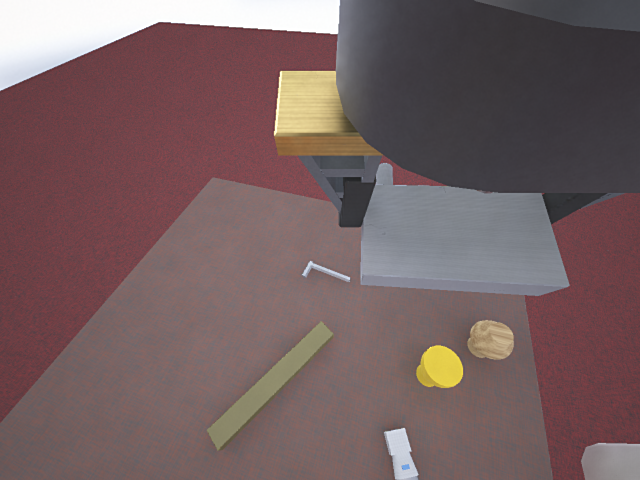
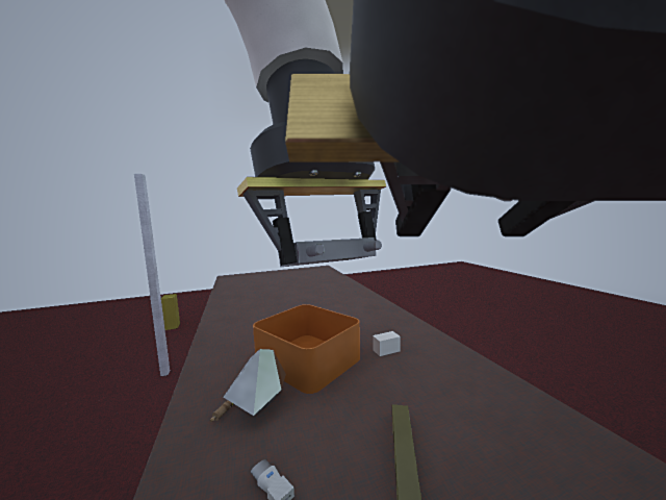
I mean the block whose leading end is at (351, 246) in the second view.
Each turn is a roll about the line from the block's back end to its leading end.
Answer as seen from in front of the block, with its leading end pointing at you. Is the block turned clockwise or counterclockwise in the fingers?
Clockwise
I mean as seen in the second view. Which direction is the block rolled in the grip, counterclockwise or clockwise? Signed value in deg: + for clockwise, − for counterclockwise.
5
